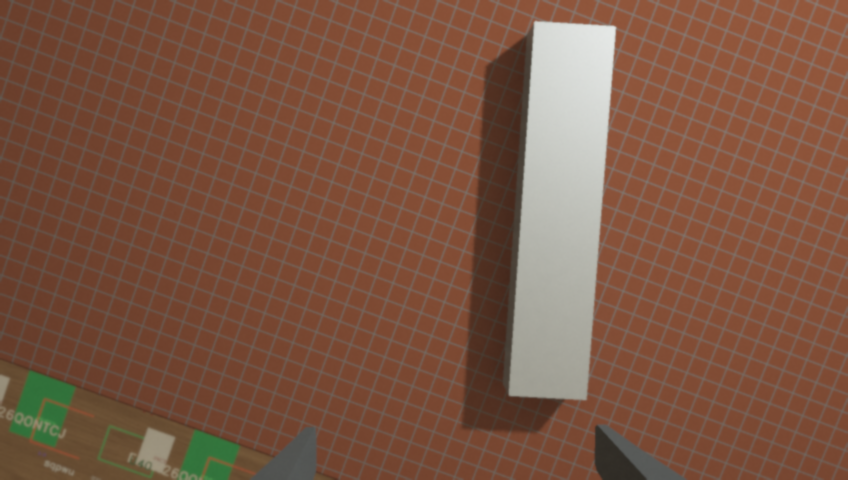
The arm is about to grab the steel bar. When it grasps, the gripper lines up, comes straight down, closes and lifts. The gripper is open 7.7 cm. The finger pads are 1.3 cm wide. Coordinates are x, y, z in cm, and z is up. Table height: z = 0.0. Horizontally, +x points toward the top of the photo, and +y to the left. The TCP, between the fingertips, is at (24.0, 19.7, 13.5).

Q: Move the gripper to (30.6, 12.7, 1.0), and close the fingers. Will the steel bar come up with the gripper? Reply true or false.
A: true
